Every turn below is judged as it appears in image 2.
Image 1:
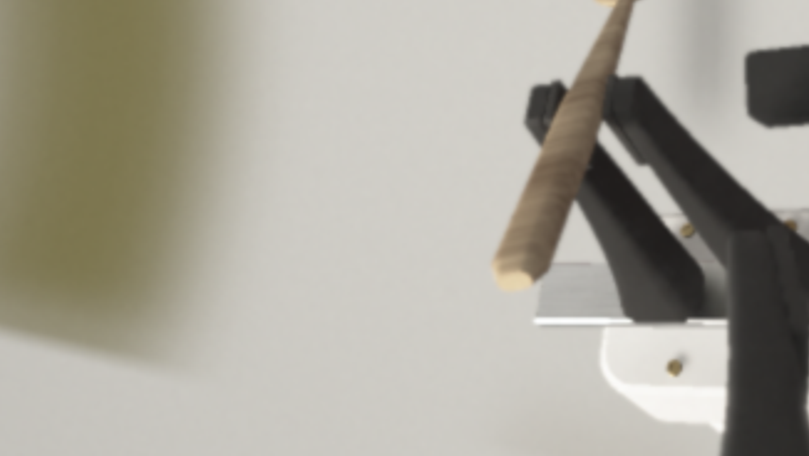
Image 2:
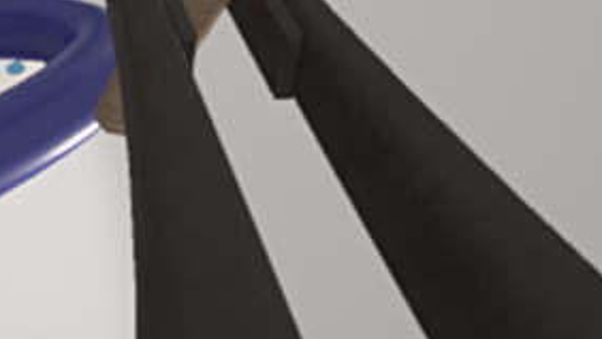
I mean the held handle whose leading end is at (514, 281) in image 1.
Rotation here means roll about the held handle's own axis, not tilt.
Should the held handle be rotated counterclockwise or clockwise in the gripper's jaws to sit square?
counterclockwise

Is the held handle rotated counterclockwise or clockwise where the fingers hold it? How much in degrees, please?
clockwise, 8 deg
